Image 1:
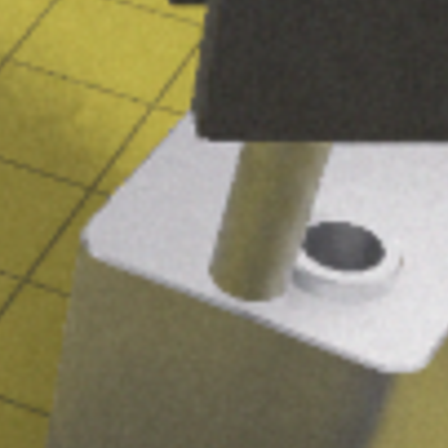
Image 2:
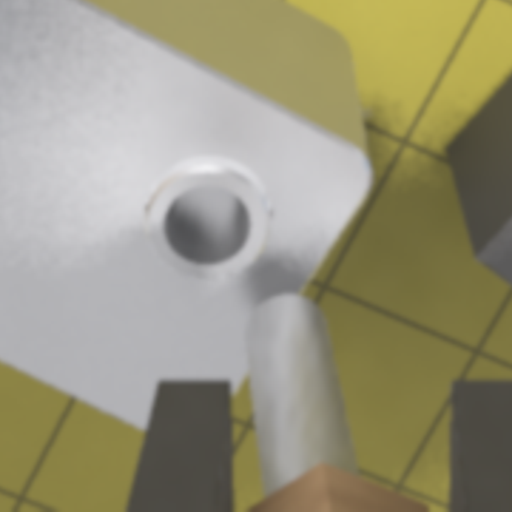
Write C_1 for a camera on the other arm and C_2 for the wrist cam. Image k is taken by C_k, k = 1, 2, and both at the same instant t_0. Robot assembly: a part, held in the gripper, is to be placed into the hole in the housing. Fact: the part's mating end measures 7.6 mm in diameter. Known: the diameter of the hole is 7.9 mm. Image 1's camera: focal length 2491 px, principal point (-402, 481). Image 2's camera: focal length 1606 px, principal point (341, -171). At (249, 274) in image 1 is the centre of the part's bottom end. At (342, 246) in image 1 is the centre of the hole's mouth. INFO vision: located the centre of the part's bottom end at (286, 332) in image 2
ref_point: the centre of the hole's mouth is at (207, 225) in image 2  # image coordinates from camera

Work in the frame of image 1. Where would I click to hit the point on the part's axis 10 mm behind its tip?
(273, 192)
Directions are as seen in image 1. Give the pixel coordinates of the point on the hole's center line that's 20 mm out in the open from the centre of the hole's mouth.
(388, 71)
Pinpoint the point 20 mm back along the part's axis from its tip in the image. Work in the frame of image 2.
(308, 464)
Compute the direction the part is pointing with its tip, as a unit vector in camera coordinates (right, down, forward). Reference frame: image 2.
[-0.12, -0.22, 0.97]
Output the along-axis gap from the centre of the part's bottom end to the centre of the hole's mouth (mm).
2 mm
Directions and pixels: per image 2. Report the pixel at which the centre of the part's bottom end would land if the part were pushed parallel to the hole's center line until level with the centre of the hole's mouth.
(285, 321)
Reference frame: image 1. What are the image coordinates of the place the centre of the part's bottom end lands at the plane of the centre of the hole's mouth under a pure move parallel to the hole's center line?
(246, 289)
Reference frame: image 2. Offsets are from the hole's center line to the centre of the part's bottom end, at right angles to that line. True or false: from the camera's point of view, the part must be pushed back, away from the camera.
False
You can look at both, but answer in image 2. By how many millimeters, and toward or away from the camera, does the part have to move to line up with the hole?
10 mm toward the camera.
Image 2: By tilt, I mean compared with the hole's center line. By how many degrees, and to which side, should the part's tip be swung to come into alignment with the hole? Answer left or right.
3.8 degrees, right
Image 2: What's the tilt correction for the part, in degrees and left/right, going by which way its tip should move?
3.8° right
